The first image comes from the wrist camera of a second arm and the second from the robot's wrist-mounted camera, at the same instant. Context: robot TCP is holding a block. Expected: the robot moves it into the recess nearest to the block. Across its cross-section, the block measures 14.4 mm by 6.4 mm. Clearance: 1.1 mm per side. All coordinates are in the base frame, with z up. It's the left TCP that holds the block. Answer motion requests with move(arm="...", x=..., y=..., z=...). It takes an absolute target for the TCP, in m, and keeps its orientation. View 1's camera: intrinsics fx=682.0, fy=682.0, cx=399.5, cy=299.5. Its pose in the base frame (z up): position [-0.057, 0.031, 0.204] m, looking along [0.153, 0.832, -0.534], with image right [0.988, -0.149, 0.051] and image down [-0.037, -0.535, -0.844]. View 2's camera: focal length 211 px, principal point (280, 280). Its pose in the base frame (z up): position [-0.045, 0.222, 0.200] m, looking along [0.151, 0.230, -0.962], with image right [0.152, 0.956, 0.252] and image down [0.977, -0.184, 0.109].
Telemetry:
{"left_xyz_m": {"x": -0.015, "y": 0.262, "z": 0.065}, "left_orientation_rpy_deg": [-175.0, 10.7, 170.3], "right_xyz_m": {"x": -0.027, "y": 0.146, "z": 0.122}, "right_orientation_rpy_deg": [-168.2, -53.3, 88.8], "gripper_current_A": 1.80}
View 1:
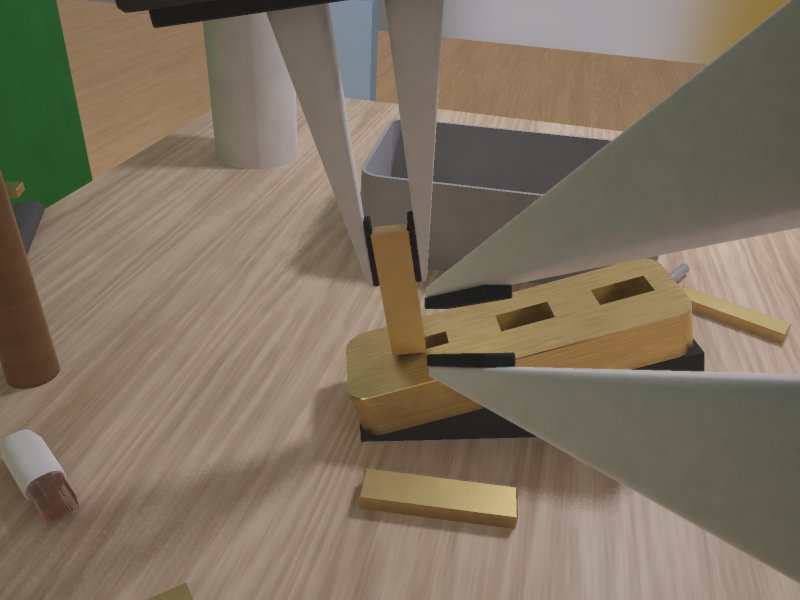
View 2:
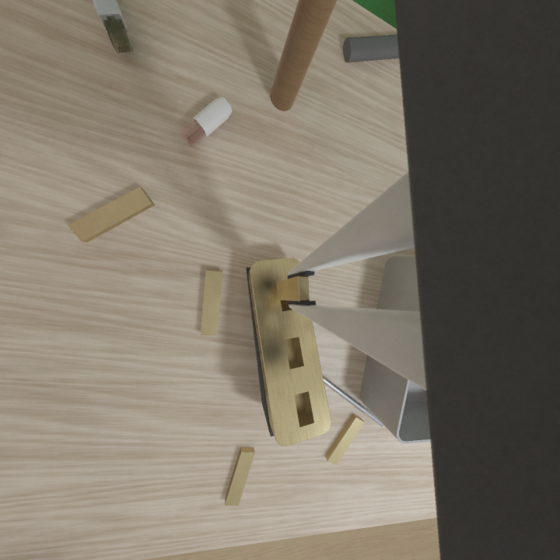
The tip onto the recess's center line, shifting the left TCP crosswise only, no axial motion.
move(arm="left", x=-0.006, y=0.265, z=0.068)
